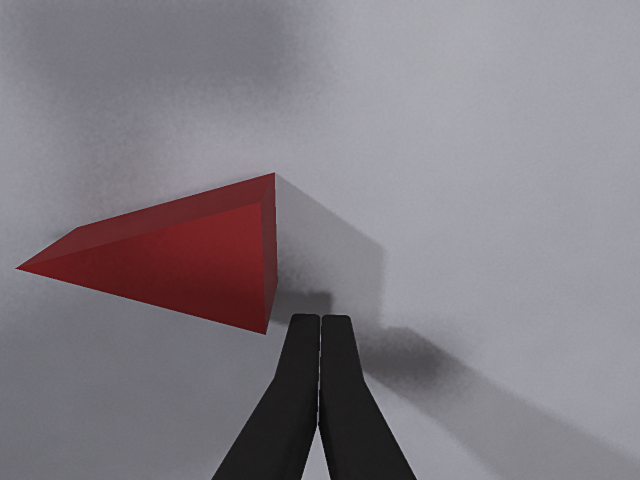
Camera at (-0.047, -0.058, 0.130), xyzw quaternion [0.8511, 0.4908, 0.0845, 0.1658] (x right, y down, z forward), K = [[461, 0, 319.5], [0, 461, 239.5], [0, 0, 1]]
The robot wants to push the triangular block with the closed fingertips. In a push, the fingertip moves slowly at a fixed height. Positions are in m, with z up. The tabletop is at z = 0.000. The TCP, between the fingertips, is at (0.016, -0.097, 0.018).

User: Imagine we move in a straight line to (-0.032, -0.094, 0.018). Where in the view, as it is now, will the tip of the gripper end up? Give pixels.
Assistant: (231, 190)

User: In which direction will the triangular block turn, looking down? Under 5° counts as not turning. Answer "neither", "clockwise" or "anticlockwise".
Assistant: anticlockwise

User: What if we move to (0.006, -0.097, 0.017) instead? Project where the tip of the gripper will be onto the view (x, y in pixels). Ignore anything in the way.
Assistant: (302, 311)
